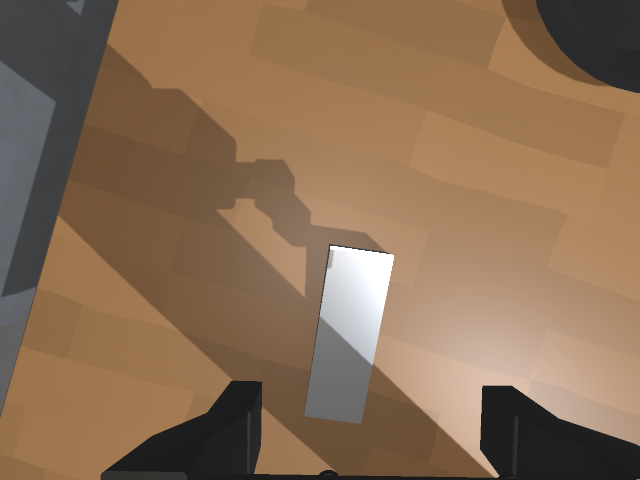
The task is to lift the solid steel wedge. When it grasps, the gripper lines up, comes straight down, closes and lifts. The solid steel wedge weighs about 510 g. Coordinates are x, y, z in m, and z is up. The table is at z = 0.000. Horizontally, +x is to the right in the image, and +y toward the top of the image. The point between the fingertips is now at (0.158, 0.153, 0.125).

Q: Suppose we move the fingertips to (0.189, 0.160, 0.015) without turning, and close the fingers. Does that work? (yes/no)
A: no

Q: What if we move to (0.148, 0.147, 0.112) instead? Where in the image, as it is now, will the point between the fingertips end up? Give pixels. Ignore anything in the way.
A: (340, 413)

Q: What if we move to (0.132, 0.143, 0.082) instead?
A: (301, 391)
